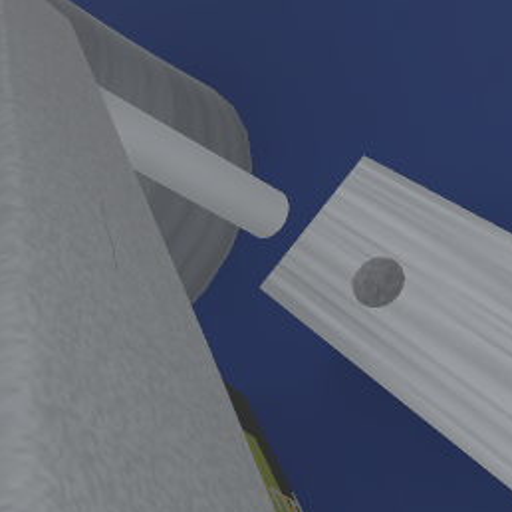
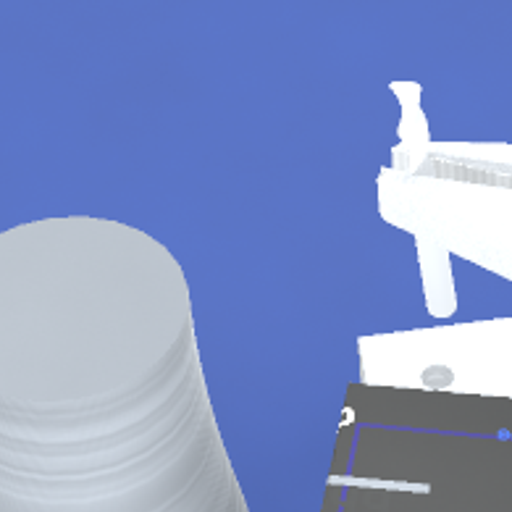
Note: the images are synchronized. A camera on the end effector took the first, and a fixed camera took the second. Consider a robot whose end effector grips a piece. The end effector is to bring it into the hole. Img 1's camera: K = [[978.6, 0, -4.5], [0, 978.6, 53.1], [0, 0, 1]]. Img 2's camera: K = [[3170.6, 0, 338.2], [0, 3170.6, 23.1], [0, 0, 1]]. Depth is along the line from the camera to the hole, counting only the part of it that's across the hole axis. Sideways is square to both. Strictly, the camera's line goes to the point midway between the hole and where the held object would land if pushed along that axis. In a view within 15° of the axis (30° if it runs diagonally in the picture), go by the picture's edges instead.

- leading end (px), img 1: (272, 216)
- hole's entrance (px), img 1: (377, 281)
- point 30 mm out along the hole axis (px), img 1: (239, 156)
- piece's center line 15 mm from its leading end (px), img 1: (172, 159)
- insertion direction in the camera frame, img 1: [0.68, 0.56, 0.48]
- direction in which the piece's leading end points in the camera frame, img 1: [0.80, 0.46, 0.39]
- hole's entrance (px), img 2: (437, 376)
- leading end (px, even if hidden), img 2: (442, 307)
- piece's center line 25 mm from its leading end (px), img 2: (429, 230)
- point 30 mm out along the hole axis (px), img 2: (433, 268)
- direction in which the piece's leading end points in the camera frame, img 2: [0.12, 0.63, 0.77]
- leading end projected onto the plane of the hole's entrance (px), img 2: (444, 385)
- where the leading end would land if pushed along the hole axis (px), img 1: (370, 302)

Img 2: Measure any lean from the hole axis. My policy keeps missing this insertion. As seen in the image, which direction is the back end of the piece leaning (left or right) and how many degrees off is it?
Left, 4 degrees

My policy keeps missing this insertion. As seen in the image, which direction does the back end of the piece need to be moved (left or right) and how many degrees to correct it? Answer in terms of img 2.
Right, 4 degrees

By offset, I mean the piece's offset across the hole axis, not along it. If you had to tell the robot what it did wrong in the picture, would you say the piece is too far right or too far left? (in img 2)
I'd say it's too far right.

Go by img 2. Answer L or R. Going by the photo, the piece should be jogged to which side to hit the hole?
L

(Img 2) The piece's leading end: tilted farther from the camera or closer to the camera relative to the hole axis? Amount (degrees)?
10° farther

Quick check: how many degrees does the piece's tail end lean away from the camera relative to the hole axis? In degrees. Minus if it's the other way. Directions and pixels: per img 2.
-10

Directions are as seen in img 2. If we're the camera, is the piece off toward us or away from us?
toward us

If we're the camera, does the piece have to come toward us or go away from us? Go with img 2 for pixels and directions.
away from us

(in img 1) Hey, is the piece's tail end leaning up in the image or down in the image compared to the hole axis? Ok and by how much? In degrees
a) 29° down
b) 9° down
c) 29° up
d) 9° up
b

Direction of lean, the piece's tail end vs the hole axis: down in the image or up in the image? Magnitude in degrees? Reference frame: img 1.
9° down

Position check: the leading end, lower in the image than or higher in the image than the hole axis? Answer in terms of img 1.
lower
